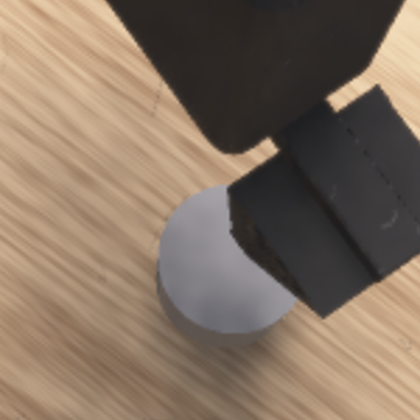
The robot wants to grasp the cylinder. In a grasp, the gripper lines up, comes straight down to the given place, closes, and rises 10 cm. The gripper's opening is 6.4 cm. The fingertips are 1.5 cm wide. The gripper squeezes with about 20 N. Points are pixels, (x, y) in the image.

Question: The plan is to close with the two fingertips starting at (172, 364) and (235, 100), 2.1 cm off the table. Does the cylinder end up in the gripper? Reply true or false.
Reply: true
